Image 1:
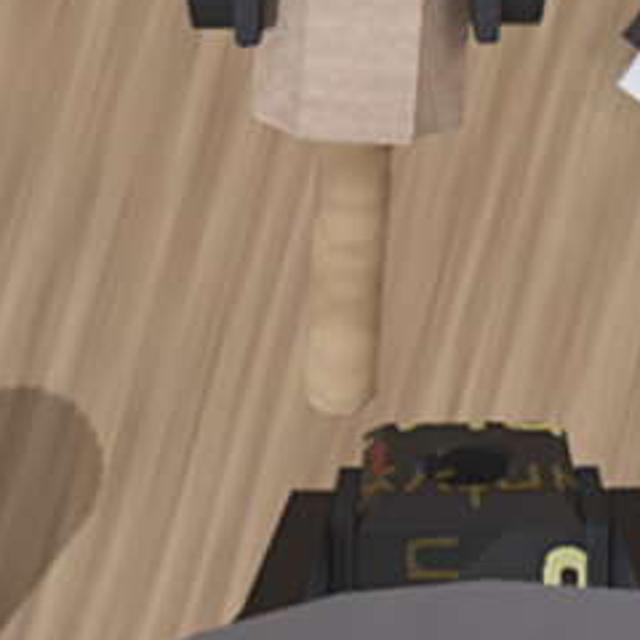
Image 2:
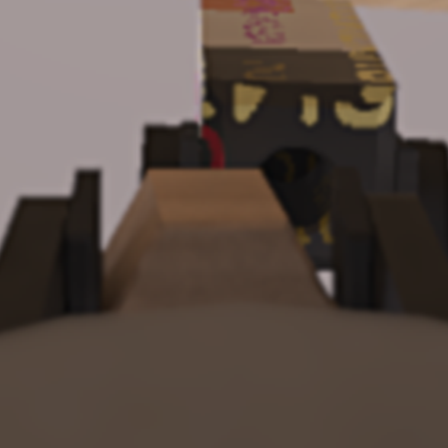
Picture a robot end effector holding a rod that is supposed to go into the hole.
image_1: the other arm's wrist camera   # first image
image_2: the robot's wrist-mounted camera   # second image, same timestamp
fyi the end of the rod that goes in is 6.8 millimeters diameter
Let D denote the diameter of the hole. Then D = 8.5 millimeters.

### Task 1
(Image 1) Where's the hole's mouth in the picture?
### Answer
(465, 461)
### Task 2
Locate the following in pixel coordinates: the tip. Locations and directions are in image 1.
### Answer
(338, 404)
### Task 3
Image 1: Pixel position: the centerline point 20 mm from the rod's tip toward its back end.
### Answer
(352, 192)
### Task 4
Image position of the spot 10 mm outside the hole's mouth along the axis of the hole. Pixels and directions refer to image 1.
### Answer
(465, 359)
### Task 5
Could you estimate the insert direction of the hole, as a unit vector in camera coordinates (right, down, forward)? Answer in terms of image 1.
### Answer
[0.00, 0.98, 0.18]
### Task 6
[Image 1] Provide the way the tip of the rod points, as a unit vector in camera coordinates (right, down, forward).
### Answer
[-0.07, 0.99, 0.13]
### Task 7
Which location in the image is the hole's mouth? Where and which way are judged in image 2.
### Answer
(295, 189)
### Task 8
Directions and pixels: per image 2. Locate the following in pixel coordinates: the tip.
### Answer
(181, 201)
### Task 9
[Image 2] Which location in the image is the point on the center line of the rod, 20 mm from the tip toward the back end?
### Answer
(197, 249)
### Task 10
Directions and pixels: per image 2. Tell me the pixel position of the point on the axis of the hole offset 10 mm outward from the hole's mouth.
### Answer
(300, 215)
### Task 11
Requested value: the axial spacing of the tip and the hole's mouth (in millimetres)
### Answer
6
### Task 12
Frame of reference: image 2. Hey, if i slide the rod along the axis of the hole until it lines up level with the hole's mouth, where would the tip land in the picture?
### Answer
(181, 186)
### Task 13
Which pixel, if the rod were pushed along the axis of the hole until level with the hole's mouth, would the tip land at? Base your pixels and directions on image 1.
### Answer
(339, 463)
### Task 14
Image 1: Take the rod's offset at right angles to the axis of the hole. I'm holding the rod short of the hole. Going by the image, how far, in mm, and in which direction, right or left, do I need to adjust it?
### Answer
12 mm, right
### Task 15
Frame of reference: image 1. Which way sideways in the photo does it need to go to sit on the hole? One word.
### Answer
right
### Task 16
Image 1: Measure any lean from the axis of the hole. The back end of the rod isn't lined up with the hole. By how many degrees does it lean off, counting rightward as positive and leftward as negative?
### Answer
+4°
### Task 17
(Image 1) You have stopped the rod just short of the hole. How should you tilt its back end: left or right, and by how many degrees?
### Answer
Left, 4°
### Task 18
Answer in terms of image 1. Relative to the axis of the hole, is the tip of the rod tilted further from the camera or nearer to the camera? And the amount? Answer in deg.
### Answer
3° nearer
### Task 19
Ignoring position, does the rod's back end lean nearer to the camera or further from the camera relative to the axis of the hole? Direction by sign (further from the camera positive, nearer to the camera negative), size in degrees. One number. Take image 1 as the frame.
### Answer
+3
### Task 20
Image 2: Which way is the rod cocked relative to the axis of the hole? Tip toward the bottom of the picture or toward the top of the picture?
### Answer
Down
